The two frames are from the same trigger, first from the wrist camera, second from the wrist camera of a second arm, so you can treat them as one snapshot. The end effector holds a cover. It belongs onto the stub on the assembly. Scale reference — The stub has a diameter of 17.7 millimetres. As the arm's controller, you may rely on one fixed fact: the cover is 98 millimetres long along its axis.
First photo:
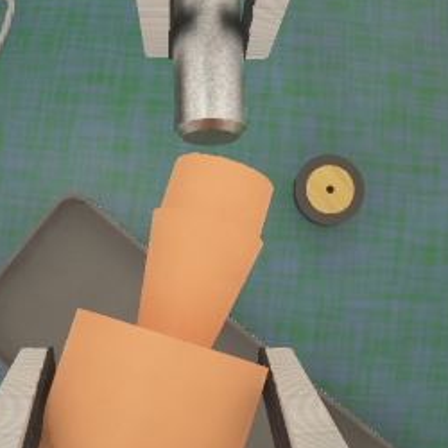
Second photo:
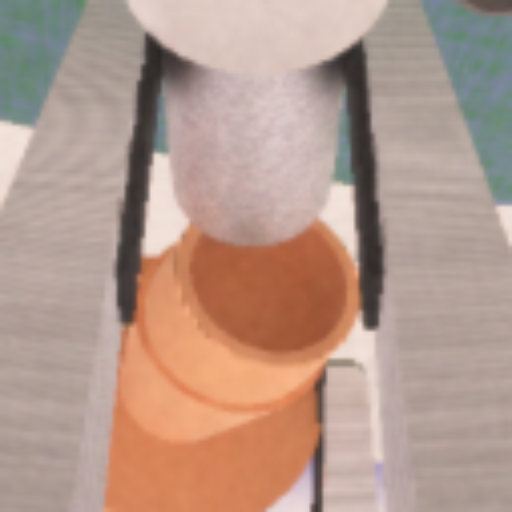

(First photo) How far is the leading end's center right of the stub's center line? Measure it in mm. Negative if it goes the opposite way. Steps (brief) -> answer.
Leading end at (224, 175), stub at (210, 137)
Gap along the axis ≈ 10.8 mm
Pushed straight on, it lands at (223, 129)
Its miss has a component of 13.2 px right
Scale that way ≈ 4.26 px/mm
Offset = 13.2 / 4.26 = 3.1 mm
Answer: 3.1
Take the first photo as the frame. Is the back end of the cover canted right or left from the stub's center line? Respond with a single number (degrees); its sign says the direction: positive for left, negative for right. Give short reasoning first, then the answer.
Leading end at (224, 175)
50 mm back along its center line: (155, 392)
If it were straight, that would be at (227, 400)
The difference has a component of 71.2 px left
At about 4.7 px/mm, that's 71.2 / 4.7 = 15.1 mm
Its back end leans asin(15.1 / 50) = 18° that way, so its leading end points right
Answer: 18
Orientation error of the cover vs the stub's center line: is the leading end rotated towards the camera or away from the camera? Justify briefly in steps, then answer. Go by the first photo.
If it were straight, the cover would be seen about 77° from end-on
It's seen about 72° from end-on
Its back end leans 77 - 72 = 5° towards the camera, so its leading end points away from the camera
Answer: away
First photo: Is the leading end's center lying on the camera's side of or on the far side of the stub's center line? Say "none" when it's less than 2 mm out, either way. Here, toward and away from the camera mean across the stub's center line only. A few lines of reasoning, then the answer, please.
The first photo: leading end at (224, 175), stub at (210, 137)
The second photo: leading end at (270, 278), stub at (251, 183)
Let g be the gap along the axis, d the offset away from the first photo's camera, and s the offset to the right in the first photo
s ≈ 3.1 mm
In the first photo it looks 8.4 mm out along the axis: 0.96 g + 0.29 d = 8.4
In the second photo it looks 11.2 mm out along the axis: 0.46 g - 0.88 d + 0.09 s = 11.2
Solving: g = 10.8 mm, d = -6.8 mm
Answer: camera's side
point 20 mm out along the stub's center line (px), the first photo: (212, 220)
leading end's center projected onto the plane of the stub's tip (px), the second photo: (272, 240)
